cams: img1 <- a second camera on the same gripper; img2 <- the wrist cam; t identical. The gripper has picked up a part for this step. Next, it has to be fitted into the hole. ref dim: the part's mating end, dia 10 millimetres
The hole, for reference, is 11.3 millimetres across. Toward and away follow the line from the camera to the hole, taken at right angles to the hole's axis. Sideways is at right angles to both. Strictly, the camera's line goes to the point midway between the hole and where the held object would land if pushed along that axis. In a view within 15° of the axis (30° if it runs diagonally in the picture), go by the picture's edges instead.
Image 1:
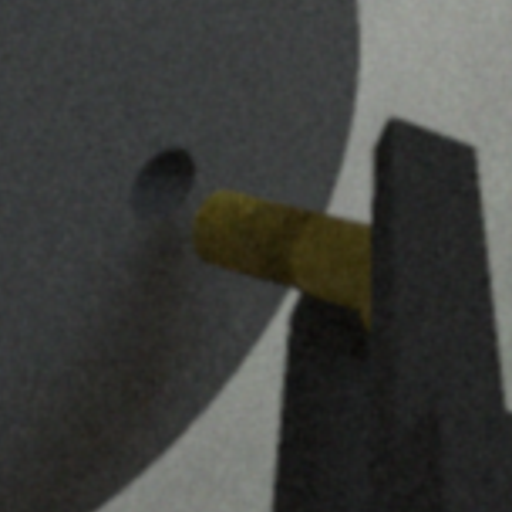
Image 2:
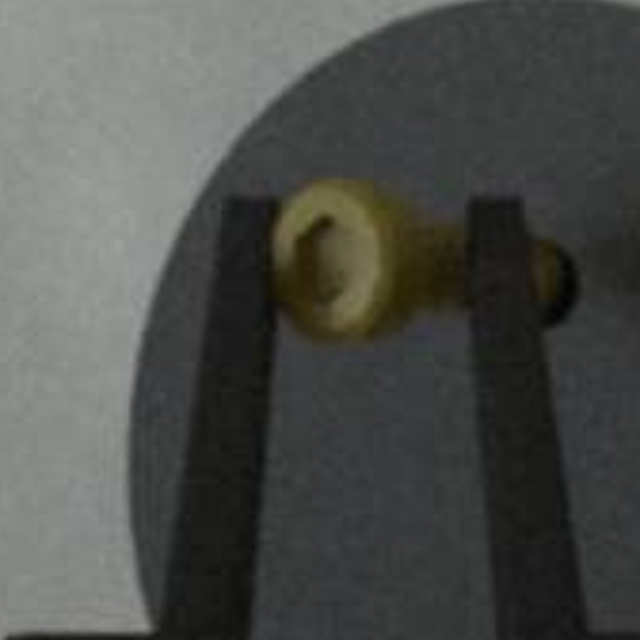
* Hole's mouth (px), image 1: (163, 185)
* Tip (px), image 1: (218, 227)
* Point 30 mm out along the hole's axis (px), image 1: (299, 296)
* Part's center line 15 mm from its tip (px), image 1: (292, 246)
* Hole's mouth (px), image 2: (536, 283)
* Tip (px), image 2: (525, 270)
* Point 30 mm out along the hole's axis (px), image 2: (490, 279)
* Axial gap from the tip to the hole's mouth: 11.5 mm
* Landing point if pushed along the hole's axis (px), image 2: (540, 272)
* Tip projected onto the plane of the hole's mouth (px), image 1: (169, 187)
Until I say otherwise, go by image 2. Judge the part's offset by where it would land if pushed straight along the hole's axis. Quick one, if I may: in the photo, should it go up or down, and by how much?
Down, 1.3 mm
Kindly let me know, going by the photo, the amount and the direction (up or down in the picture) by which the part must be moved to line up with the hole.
Down, 1.3 mm
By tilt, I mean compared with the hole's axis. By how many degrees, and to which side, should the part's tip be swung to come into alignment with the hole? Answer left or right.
18 degrees, left
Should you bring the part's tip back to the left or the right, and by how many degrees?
The left, 18°
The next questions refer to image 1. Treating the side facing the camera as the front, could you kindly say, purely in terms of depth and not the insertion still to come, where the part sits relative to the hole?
Behind it
